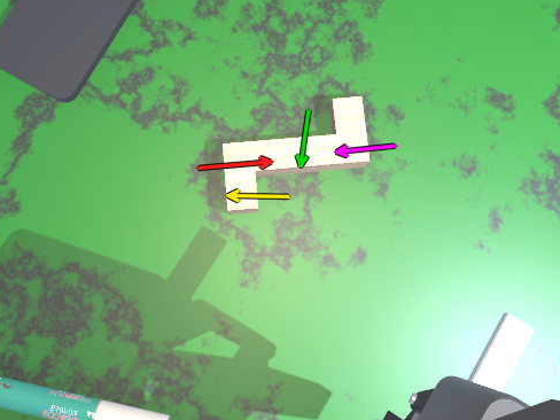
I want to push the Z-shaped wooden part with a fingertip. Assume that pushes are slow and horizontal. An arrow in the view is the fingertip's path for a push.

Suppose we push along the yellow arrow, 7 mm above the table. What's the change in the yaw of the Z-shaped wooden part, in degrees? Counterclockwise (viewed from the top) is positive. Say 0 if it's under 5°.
-17
